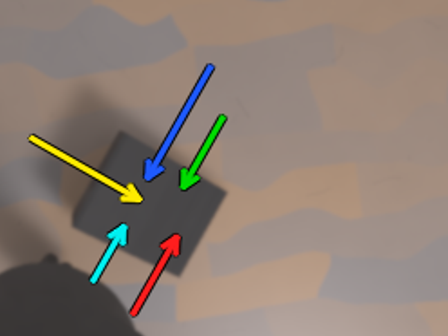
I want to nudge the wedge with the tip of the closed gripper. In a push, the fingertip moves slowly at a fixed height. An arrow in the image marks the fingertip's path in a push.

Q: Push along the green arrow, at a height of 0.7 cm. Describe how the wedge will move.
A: It slides, and turns clockwise by about 20° (seen from above).
